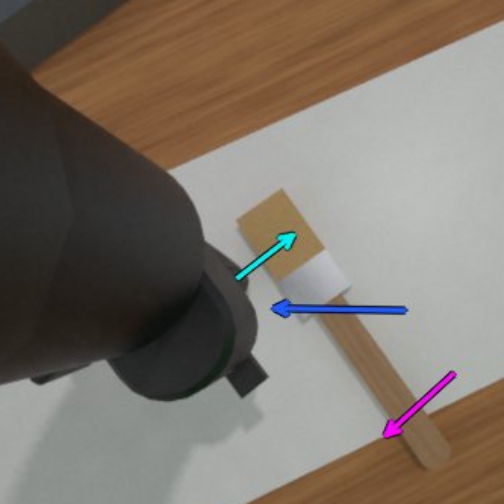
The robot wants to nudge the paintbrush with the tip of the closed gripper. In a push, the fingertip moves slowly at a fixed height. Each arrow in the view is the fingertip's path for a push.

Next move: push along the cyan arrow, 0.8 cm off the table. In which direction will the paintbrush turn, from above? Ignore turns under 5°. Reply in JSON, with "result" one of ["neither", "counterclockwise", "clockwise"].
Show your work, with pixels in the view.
The push goes from (238, 277) to (292, 235).
In the view, it goes mostly right.
The center of mass is at (335, 311).
The push's line passes above the center of mass.
Pushing right, above the center of mass, turns it clockwise.
Answer: {"result": "clockwise"}
